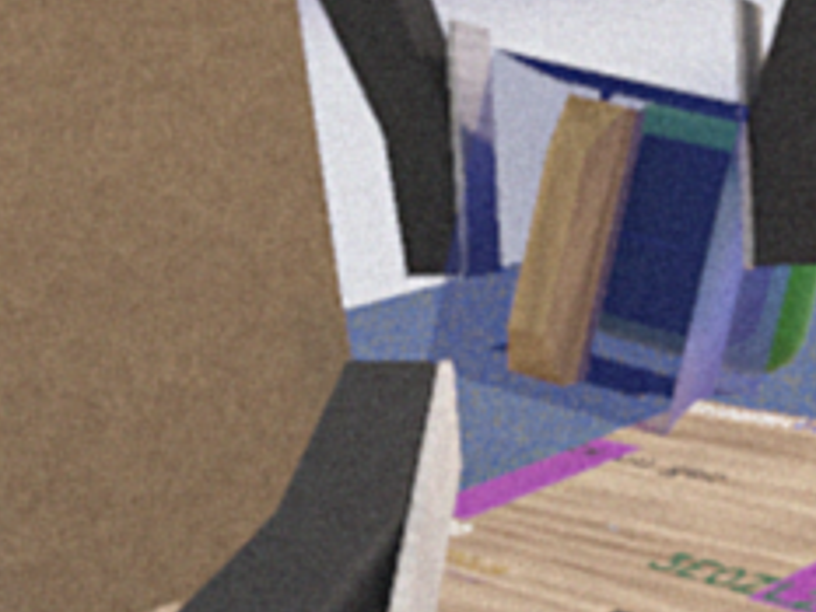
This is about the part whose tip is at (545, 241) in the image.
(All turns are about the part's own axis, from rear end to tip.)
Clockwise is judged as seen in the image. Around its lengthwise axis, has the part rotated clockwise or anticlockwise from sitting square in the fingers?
Clockwise
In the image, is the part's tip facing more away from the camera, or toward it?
Toward
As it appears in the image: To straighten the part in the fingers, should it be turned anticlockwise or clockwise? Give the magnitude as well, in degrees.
Anticlockwise, 16°
